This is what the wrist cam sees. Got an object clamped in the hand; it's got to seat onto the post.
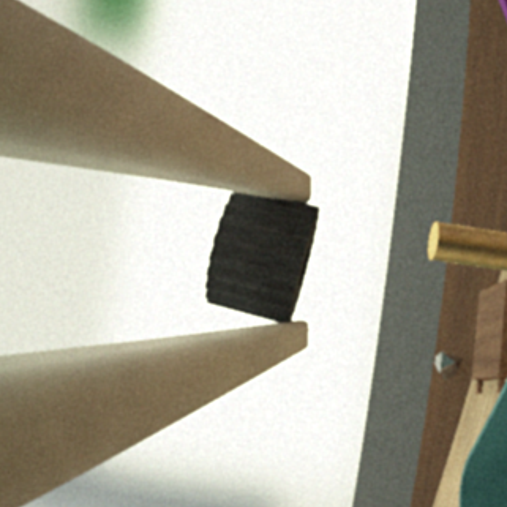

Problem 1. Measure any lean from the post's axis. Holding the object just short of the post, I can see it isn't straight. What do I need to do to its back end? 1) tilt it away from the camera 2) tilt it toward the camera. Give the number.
2
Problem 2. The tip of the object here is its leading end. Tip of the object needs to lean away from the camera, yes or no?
Yes
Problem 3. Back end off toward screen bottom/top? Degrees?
Toward screen top, 7°
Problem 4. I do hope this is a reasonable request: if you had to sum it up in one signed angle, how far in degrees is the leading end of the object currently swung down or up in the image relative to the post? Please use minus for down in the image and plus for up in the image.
-7°
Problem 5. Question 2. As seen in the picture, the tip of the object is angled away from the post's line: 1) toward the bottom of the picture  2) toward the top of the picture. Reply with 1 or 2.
1
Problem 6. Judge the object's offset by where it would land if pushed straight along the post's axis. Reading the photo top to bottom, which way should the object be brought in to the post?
Toward the top
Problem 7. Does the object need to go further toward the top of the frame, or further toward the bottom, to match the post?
Further toward the top
